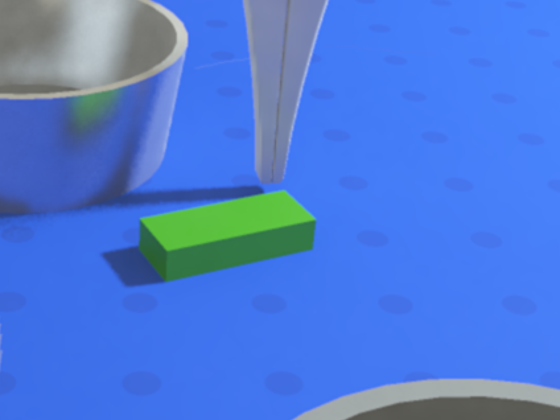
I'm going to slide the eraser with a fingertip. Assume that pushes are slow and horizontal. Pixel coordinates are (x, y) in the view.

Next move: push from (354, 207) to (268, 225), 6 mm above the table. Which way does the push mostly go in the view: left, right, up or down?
left

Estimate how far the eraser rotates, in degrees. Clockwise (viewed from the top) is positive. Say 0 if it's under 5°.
0
